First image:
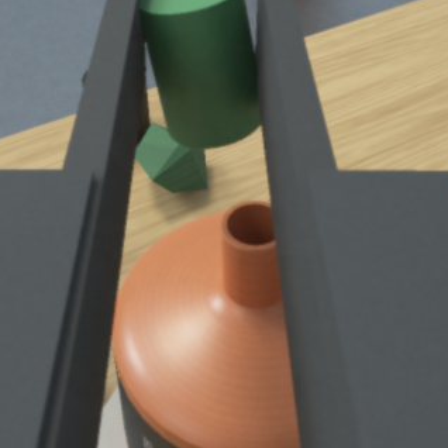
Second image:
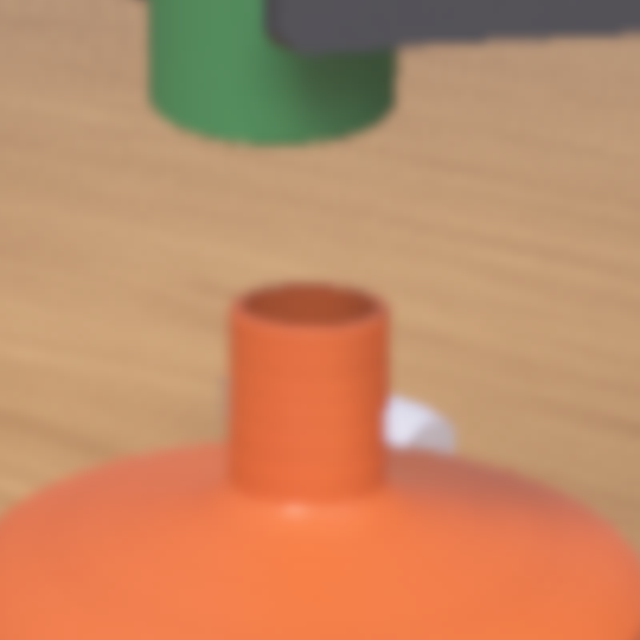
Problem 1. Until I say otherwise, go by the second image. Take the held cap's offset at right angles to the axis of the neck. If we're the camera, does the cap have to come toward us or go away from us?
away from us
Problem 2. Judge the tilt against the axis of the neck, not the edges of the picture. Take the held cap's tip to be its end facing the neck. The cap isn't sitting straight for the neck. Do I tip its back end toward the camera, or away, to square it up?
Away
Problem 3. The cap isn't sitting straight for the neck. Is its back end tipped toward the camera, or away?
Toward
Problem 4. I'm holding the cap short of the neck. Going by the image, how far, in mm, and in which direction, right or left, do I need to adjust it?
3 mm, right
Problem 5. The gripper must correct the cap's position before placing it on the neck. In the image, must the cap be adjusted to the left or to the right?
To the right
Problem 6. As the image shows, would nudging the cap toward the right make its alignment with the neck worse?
No
